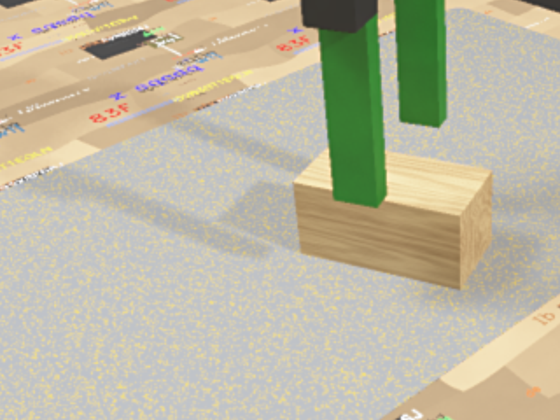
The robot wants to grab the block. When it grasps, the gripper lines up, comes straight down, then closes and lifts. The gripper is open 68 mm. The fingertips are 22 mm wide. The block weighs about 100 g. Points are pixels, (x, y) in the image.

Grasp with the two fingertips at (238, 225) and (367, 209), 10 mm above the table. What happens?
A finger hits the block on the way in.
